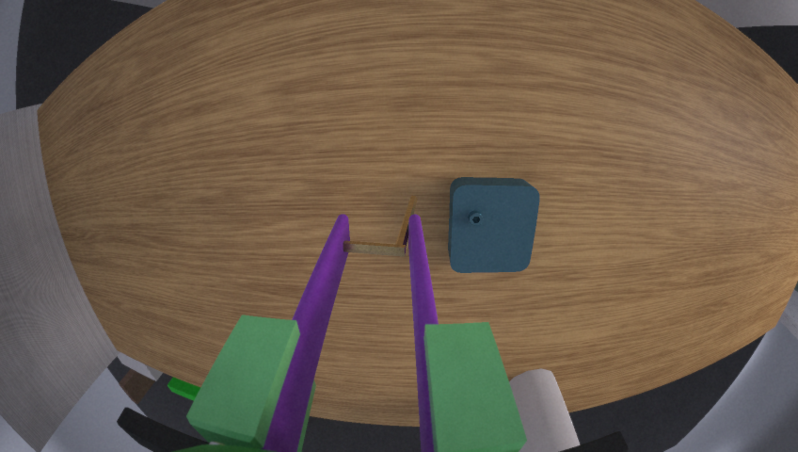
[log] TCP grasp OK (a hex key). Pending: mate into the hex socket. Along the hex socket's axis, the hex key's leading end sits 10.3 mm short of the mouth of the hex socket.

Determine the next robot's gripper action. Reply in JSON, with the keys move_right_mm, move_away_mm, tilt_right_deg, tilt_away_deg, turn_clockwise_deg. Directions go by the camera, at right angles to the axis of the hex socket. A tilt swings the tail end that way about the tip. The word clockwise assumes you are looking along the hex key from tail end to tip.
{"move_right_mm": 38.2, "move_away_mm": 28.3, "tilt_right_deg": 3, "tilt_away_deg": 0, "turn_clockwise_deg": -2}
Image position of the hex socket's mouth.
[476, 219]
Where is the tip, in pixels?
[413, 198]
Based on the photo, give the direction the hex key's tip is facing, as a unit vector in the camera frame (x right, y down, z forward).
[0.13, -0.40, 0.91]
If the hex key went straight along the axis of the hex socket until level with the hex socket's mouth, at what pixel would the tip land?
[414, 194]
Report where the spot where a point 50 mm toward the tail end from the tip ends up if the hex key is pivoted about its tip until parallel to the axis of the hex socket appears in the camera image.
[410, 229]
